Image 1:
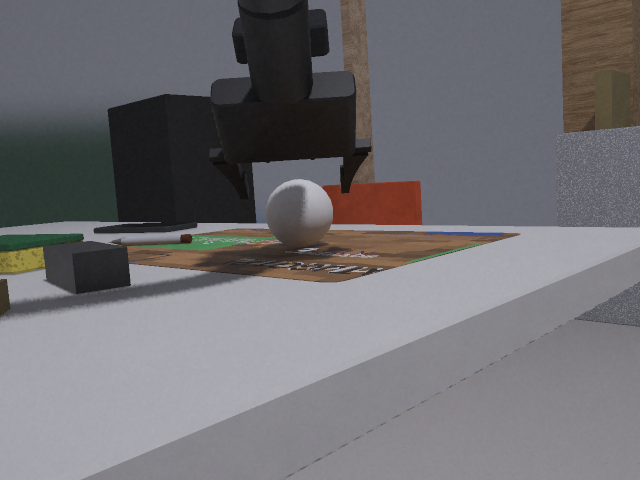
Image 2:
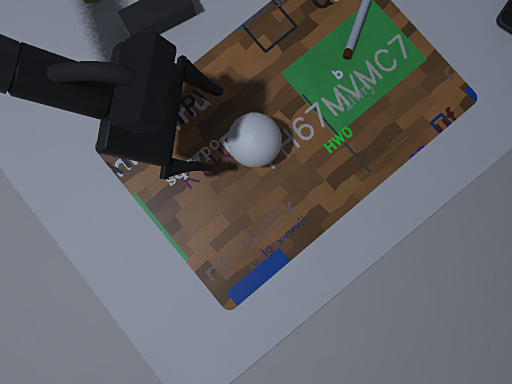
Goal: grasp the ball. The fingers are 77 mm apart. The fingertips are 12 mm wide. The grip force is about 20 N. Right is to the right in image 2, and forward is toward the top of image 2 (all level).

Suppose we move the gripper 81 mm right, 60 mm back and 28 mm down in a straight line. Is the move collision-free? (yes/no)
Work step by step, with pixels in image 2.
Path of the gripper's tip: [215, 130] to [288, 187]
Height above the table: 52 mm to 24 mm
After 34 mm, a finger hits the ball at [242, 115].
Answer: no
